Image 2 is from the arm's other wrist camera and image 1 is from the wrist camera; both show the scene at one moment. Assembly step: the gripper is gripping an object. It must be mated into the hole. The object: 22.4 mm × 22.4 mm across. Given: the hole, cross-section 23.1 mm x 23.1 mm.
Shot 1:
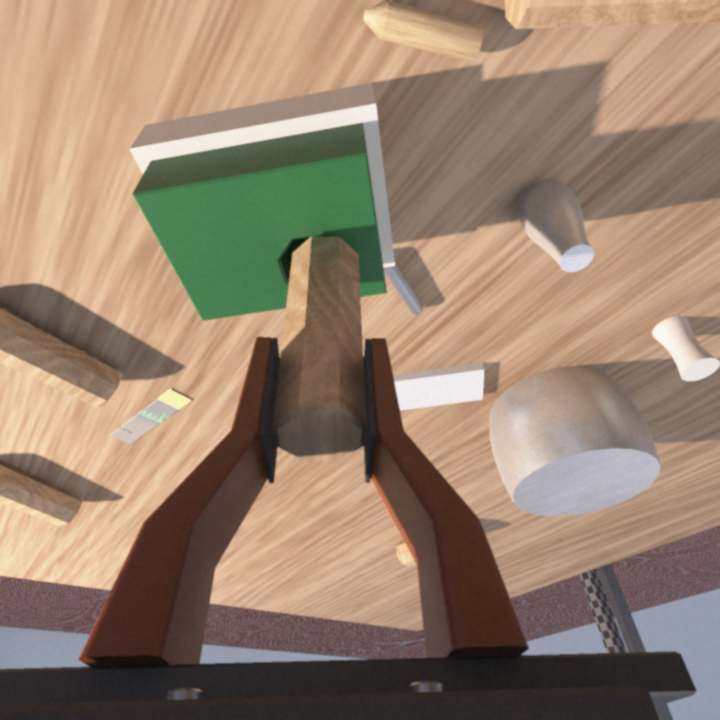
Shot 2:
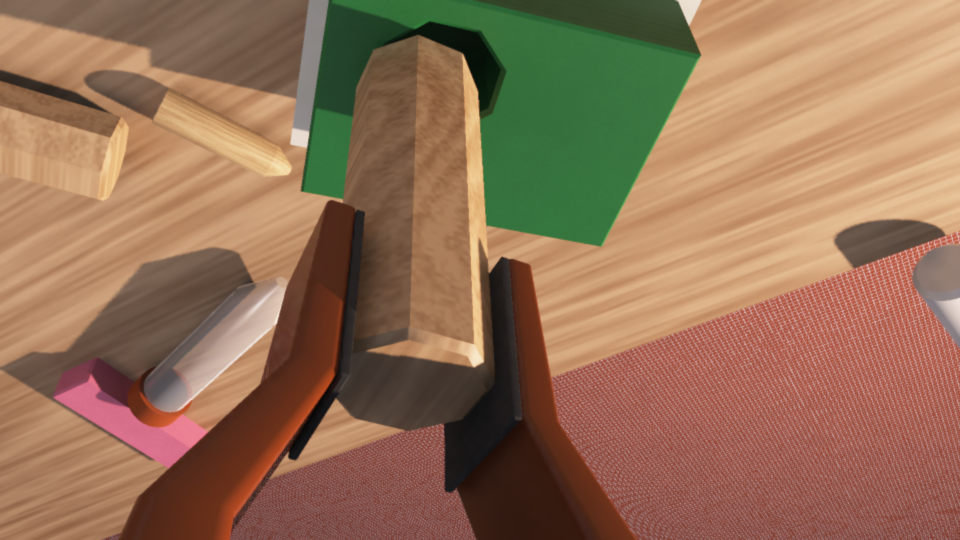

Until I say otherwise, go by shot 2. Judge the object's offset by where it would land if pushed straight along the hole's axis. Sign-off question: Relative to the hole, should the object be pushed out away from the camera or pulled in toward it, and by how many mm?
In toward the camera, 0.8 mm

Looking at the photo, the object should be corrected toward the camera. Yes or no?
Yes

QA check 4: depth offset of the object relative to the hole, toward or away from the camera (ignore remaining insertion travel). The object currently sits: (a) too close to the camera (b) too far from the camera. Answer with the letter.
b

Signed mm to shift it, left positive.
-4.5 mm
